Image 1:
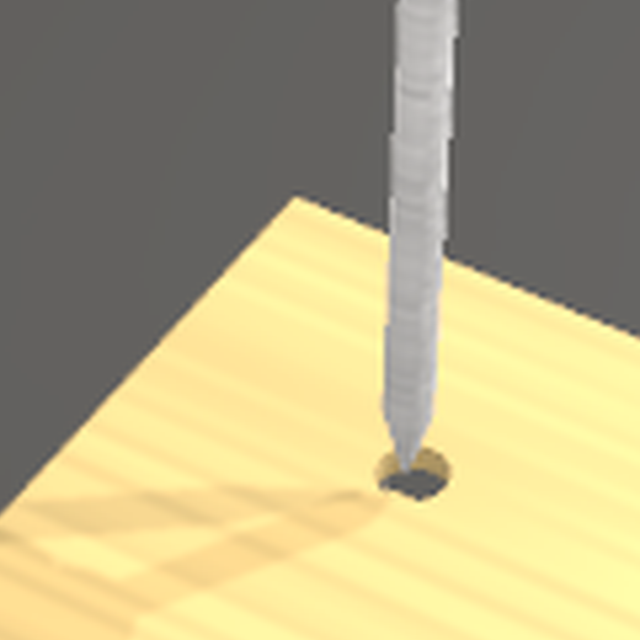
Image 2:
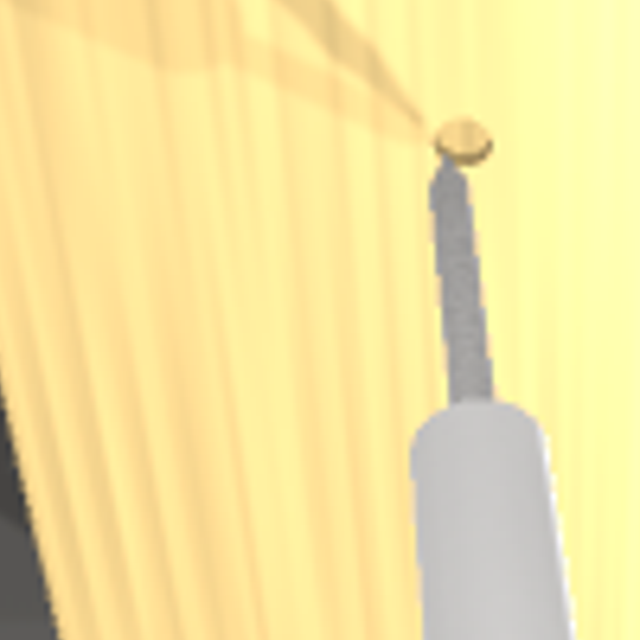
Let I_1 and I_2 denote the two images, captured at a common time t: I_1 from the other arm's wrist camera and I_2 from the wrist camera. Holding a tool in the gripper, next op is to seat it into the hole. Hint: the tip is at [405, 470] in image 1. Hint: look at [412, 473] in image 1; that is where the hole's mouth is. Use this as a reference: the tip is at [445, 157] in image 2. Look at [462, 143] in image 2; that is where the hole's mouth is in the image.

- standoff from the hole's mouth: 1 mm
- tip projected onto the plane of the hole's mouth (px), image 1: [406, 488]
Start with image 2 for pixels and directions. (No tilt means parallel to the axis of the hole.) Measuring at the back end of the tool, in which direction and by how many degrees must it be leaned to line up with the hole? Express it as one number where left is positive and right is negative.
+7°
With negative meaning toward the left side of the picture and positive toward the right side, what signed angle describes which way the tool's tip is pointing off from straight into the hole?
-7°
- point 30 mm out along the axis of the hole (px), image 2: [427, 460]
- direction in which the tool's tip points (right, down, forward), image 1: [-0.03, 0.76, 0.65]
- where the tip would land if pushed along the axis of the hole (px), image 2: [446, 146]
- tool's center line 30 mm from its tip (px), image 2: [480, 471]
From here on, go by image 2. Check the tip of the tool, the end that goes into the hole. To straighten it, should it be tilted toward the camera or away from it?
Toward the camera
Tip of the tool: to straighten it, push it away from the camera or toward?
Toward
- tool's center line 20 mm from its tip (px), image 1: [422, 110]
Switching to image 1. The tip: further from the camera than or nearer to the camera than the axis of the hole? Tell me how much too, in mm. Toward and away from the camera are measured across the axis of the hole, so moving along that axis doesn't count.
nearer, 1 mm
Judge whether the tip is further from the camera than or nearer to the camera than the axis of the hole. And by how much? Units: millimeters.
nearer, 1 mm
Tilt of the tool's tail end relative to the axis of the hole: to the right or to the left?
right
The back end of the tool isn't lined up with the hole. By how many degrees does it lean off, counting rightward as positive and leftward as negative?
+3°
